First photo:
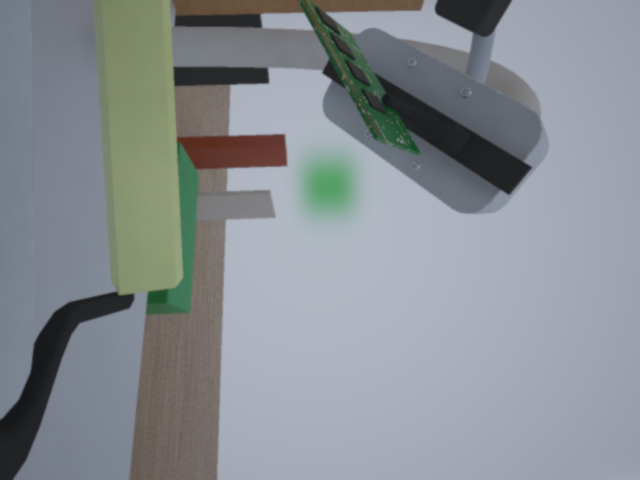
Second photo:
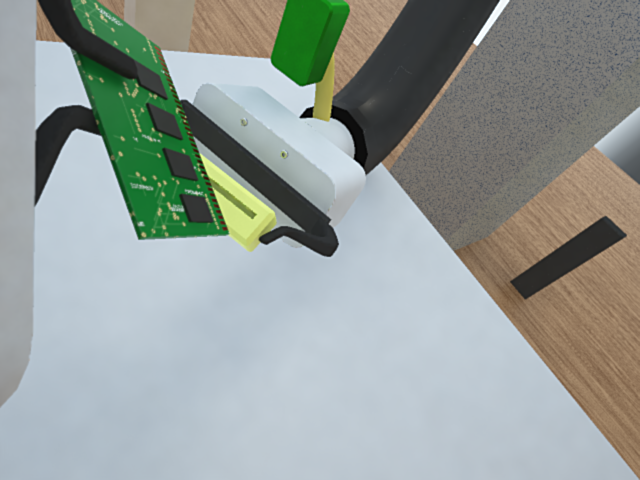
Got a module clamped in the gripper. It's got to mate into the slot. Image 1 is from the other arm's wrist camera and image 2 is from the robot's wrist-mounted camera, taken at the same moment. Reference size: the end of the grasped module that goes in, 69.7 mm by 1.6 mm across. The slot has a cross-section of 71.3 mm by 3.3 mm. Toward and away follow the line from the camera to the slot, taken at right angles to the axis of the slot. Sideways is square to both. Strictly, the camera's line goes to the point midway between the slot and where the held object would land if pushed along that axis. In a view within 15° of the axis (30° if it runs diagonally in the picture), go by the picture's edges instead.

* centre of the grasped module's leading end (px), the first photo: (332, 60)
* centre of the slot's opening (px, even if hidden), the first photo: (168, 87)
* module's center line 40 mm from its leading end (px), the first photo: (379, 89)
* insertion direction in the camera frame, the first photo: [-0.83, 0.06, -0.55]
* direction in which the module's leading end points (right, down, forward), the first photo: [-0.57, 0.05, -0.82]
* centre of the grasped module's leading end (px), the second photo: (192, 140)
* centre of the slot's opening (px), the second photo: (200, 173)
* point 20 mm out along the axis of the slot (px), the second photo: (188, 155)
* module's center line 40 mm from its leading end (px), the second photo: (101, 102)
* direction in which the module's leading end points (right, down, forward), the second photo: [0.23, -0.01, 0.97]
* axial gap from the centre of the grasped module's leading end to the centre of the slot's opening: 58.1 mm
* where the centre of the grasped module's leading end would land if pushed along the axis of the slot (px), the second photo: (225, 199)
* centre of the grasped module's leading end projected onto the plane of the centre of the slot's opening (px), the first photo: (163, 20)

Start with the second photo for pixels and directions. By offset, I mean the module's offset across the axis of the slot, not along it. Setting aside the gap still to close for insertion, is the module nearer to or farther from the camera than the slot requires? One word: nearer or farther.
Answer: nearer

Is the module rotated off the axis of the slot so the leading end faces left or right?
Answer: right

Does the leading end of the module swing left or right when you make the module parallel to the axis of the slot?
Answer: left

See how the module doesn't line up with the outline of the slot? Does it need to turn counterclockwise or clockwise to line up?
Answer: counterclockwise

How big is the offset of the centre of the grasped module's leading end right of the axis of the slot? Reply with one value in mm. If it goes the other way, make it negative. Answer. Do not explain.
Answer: 4.2

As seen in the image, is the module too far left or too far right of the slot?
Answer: Too far right

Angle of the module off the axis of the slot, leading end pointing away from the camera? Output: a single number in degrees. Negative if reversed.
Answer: 6

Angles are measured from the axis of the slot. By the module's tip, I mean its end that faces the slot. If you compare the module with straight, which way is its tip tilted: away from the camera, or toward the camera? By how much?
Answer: Away from the camera, 6 degrees

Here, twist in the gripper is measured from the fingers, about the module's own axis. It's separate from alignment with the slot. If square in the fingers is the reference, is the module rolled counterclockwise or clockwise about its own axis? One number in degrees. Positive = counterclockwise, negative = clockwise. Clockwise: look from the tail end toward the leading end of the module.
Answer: 23

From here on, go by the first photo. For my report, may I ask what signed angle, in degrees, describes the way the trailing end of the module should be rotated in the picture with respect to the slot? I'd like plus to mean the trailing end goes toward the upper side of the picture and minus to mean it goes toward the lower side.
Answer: +9°

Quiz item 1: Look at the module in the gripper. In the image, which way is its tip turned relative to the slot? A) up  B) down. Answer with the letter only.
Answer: A
